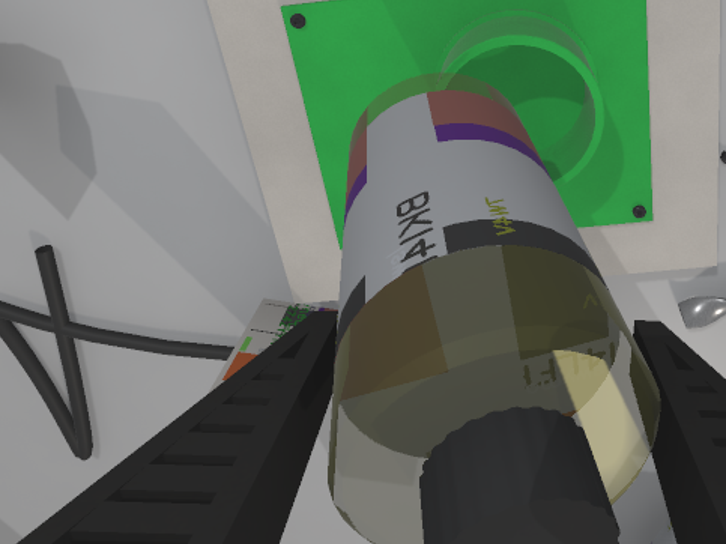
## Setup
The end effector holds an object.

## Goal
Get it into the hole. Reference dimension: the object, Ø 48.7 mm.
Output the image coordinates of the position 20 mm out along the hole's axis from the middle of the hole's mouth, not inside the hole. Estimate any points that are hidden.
(518, 147)
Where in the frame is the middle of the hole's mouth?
(517, 120)
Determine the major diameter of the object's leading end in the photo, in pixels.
160 px
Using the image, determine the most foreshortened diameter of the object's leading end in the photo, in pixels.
137 px
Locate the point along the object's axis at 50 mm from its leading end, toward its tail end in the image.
(464, 270)
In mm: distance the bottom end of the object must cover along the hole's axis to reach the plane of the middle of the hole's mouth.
25.0 mm
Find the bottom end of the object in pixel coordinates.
(438, 150)
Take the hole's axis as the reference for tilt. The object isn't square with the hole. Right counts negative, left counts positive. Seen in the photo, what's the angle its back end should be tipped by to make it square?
12°
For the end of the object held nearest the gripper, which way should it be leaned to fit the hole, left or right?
left
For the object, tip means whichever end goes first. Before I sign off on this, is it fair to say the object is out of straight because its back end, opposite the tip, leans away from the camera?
Yes
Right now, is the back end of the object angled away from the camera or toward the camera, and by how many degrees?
Away from the camera, 3 degrees
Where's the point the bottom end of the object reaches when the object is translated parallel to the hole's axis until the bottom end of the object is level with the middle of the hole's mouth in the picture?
(447, 116)
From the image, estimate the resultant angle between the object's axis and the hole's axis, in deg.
13°
